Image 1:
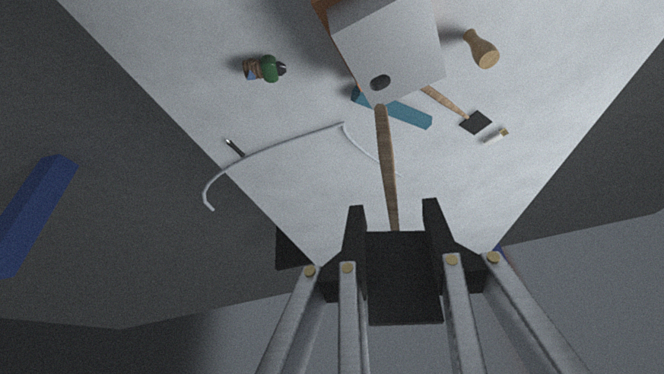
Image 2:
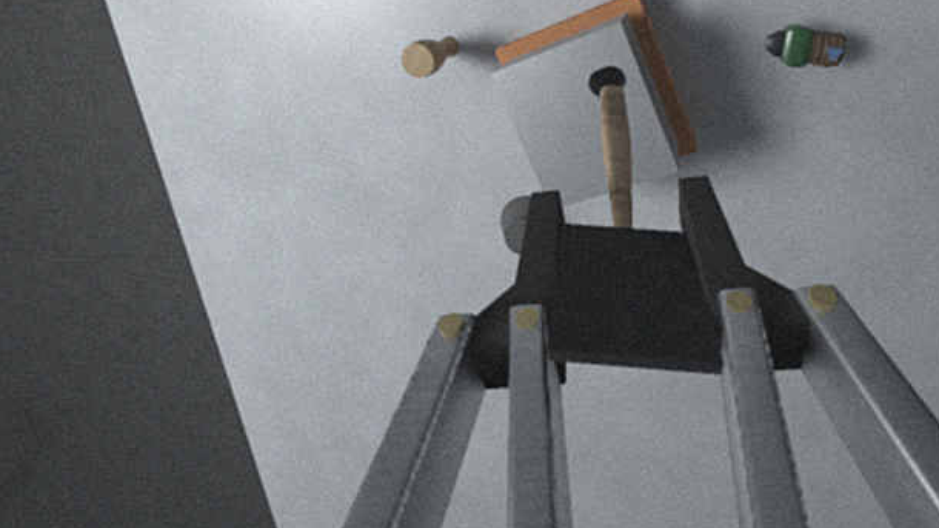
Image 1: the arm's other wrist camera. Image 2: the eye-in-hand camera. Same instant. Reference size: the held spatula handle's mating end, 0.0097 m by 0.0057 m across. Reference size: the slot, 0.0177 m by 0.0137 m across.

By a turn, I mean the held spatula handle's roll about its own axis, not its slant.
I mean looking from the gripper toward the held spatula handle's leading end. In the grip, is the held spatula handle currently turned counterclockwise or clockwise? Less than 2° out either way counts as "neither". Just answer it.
clockwise

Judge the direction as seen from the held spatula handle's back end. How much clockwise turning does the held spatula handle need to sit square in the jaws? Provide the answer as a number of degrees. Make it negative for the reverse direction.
-10

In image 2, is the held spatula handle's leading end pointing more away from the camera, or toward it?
away
